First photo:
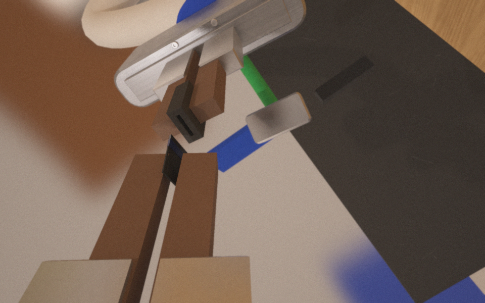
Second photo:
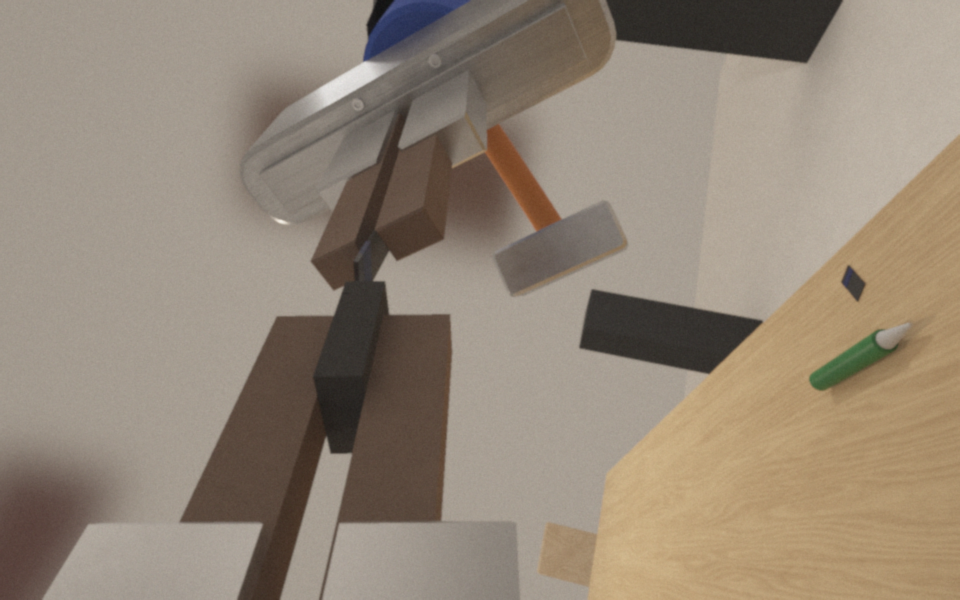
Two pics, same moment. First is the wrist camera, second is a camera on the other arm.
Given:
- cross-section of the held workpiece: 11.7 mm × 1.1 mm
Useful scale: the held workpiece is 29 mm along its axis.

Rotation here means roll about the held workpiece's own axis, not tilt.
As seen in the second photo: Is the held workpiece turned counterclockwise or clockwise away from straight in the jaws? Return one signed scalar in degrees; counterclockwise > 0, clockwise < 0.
-31
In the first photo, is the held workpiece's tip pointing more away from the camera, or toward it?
away
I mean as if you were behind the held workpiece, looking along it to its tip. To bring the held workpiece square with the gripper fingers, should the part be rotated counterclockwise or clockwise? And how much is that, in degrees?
clockwise, 31 degrees
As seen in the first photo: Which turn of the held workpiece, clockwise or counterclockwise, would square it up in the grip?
clockwise
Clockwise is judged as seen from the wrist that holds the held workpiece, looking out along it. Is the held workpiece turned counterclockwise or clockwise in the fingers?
counterclockwise
